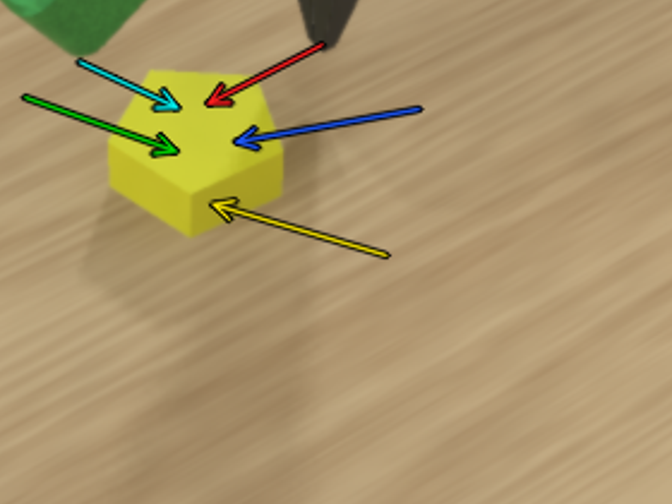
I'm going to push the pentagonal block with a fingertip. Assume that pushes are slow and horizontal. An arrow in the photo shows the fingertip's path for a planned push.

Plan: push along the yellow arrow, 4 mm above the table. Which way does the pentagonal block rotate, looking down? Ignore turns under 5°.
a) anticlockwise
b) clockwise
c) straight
b
